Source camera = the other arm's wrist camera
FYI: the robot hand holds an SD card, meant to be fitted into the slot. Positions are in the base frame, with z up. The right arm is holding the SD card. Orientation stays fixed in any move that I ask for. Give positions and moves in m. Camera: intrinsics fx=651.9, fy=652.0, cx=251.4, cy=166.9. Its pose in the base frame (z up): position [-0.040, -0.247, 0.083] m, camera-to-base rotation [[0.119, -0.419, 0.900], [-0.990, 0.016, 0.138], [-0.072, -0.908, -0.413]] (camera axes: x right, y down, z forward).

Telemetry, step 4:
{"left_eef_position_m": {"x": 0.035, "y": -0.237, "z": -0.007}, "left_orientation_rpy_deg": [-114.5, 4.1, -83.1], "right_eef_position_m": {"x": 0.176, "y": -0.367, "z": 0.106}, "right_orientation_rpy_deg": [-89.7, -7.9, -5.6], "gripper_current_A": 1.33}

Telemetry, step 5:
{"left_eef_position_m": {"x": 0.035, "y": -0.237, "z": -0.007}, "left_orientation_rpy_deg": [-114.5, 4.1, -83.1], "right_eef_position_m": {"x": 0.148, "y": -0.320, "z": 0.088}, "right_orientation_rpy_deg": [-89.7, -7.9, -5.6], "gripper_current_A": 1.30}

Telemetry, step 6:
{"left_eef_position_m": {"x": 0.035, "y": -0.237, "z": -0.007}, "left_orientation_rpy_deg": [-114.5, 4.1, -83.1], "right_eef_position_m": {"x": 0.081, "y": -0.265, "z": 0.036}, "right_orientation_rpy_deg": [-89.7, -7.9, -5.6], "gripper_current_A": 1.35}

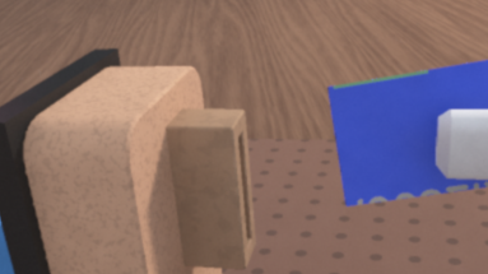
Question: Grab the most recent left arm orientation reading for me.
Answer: [-114.5, 4.1, -83.1]
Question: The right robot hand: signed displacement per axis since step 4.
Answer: {"x": -0.095, "y": 0.102, "z": -0.070}
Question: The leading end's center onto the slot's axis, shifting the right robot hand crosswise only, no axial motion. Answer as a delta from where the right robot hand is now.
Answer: {"x": 0.000, "y": 0.000, "z": -0.010}
